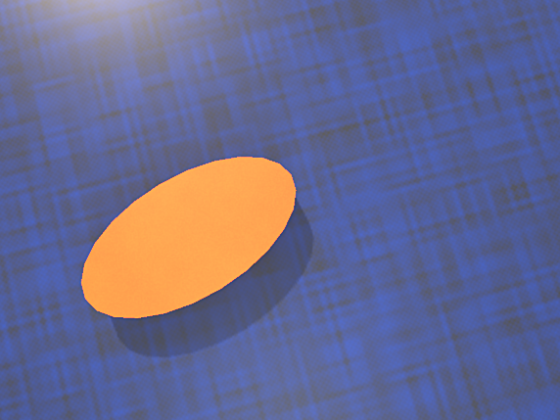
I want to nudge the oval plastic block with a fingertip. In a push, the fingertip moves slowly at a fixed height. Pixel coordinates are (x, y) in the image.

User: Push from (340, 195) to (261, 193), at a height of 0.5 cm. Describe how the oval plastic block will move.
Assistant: It slides, and turns counterclockwise by about 10° (seen from above).
